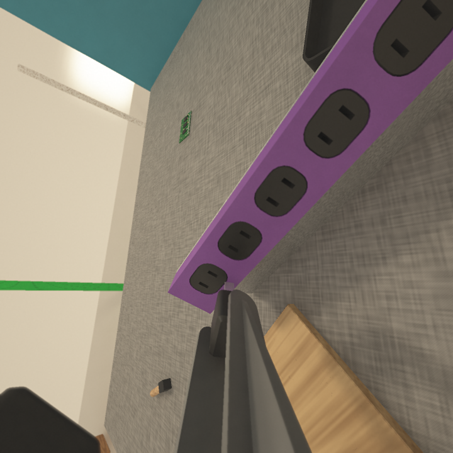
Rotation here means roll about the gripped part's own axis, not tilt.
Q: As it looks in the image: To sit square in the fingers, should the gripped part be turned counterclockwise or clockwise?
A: Clockwise
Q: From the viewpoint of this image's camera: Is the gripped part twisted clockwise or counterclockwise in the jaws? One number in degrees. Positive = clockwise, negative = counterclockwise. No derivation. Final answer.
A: -21.9
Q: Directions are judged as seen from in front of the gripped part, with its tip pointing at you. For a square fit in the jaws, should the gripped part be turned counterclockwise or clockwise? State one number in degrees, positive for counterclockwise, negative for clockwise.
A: 21.9
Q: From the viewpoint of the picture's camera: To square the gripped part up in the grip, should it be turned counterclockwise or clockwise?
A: Clockwise
